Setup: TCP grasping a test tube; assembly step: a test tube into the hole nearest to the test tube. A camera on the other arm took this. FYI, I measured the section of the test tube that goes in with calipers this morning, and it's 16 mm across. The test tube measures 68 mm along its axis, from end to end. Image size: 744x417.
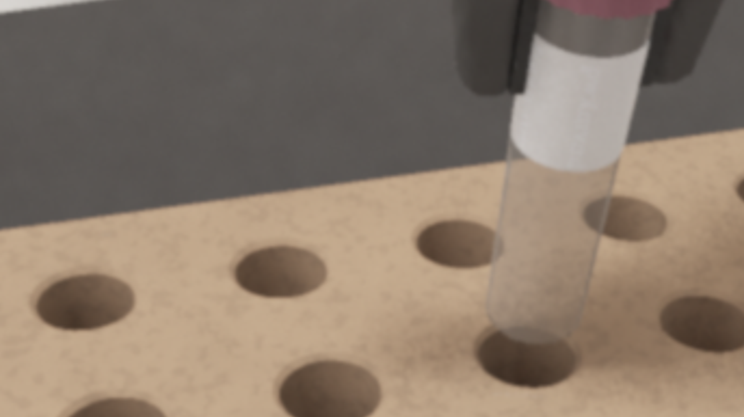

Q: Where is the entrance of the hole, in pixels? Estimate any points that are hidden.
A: (527, 352)

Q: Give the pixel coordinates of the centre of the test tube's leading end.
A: (532, 313)

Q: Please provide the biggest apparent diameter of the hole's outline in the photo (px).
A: 98 px

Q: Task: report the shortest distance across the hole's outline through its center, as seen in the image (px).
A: 62 px

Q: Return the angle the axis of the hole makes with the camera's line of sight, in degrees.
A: 51°

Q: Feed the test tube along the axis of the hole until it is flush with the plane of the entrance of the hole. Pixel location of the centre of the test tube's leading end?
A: (527, 352)

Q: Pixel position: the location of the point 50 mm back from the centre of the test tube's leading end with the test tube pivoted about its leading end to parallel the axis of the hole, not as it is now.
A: (571, 7)

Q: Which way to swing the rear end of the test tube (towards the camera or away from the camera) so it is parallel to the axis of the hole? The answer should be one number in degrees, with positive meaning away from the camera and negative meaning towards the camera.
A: 5

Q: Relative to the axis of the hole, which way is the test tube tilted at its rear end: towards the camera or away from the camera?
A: towards

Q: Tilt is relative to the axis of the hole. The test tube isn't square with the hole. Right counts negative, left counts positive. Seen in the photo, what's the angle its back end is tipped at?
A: -3°

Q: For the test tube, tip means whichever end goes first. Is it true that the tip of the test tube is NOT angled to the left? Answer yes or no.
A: no

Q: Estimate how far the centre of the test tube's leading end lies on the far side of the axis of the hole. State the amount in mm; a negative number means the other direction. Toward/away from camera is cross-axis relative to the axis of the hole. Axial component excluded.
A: -0.1
